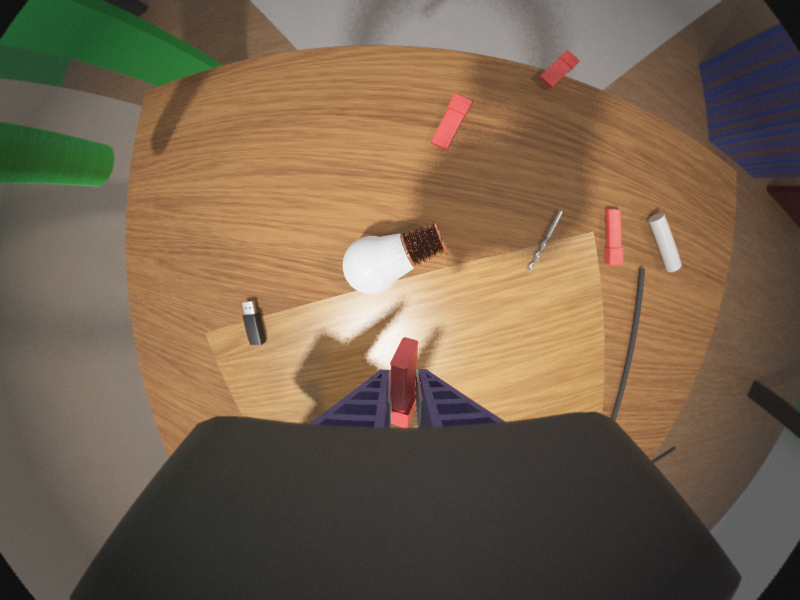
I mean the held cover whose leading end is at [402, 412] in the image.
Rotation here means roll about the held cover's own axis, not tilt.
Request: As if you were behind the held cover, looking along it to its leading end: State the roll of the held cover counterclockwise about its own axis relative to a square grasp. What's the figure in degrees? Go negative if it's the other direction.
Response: -21
